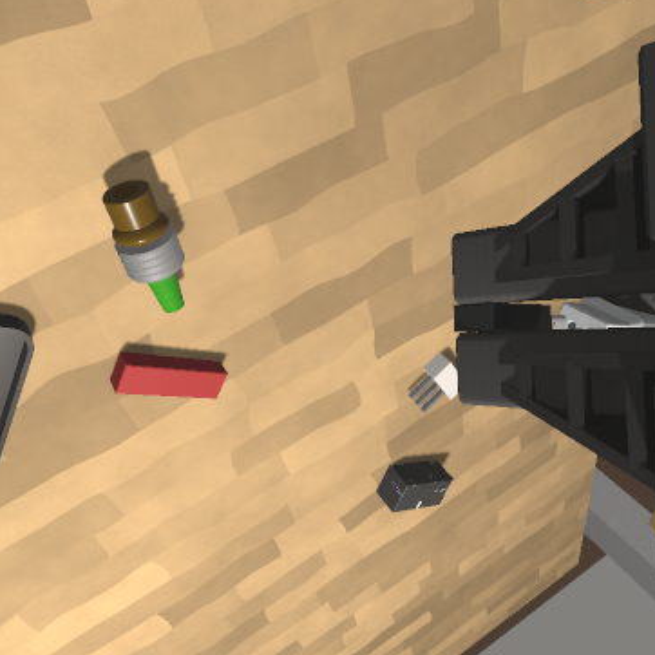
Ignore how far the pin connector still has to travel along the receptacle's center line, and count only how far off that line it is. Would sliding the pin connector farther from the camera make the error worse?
No
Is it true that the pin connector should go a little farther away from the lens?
Yes
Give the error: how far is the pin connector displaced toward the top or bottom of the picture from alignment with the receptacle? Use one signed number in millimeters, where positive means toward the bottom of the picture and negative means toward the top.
-1.4 mm
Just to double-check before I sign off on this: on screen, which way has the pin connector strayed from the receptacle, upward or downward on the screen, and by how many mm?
Upward, 1.4 mm
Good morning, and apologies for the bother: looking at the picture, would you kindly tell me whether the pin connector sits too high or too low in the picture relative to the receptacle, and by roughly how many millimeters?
Too high, by 1.4 mm
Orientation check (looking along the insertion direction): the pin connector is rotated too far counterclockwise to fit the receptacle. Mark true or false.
True
